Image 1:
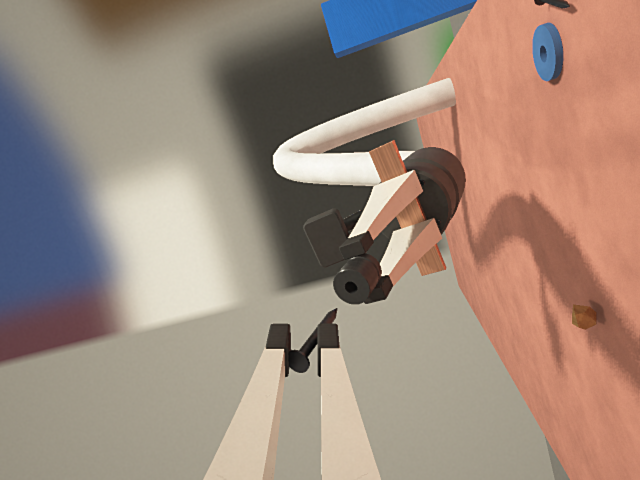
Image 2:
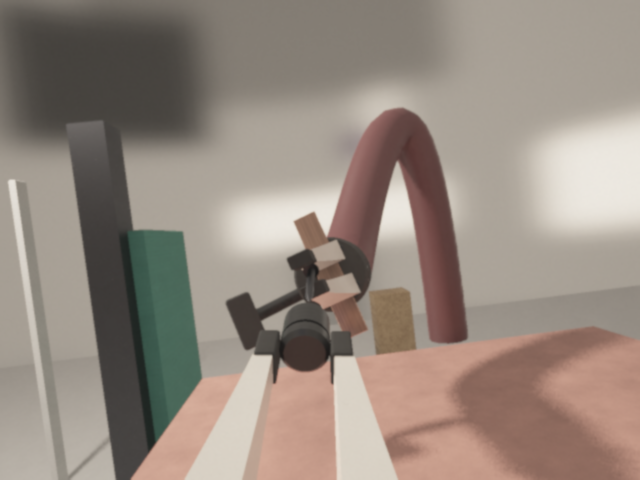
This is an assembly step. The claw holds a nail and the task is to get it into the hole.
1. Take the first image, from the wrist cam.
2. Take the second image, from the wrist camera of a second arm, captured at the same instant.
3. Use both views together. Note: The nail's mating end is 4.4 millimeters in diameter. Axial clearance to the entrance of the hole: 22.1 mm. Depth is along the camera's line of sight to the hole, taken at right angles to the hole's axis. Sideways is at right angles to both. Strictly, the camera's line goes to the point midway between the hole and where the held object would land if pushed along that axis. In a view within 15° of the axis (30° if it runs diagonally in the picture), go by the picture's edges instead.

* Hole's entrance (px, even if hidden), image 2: x=307, y=322
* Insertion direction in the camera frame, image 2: [0.00, 0.33, -0.94]
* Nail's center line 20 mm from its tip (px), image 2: x=310, y=285
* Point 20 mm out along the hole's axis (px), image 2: x=308, y=302

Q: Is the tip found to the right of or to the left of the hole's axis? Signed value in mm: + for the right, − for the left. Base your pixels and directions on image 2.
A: 0.1
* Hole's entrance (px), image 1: x=351, y=287
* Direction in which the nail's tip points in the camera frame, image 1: [0.39, -0.36, 0.85]
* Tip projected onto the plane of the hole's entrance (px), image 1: x=352, y=287
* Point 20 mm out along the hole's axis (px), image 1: x=336, y=306
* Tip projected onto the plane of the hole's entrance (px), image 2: x=307, y=324
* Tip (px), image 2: x=308, y=301

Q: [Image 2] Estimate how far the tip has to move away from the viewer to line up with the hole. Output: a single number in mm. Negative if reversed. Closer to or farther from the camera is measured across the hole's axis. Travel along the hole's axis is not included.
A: -1.0

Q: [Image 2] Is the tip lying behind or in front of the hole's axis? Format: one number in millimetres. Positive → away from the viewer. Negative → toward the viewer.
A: 1.0
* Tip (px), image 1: x=336, y=308
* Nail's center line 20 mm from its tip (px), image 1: x=319, y=332
